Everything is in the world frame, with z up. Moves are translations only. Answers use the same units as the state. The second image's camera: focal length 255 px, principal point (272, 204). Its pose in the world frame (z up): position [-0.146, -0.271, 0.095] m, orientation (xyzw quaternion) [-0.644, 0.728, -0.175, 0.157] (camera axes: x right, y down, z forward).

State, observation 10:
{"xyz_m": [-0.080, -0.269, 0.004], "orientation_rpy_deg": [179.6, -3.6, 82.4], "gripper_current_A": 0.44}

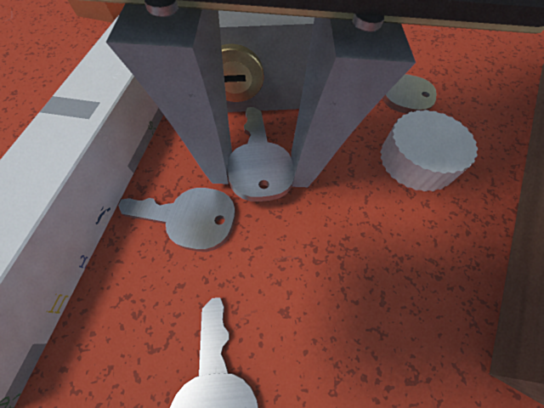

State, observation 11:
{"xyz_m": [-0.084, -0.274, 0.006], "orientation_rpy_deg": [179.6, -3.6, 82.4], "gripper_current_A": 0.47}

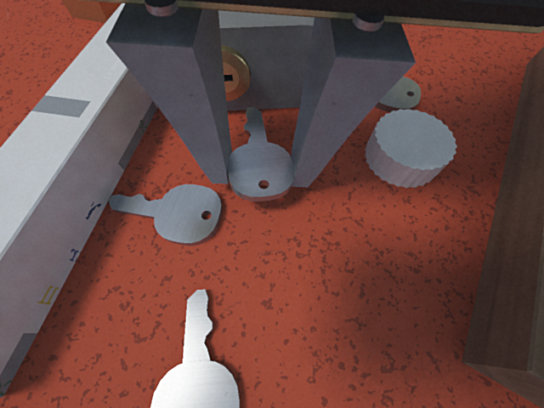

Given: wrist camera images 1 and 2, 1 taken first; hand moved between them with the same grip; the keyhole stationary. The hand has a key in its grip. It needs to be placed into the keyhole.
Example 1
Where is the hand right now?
[-0.084, -0.274, 0.006]
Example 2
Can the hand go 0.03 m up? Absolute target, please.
[-0.084, -0.274, 0.036]
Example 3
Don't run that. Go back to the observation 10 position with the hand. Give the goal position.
[-0.080, -0.269, 0.004]
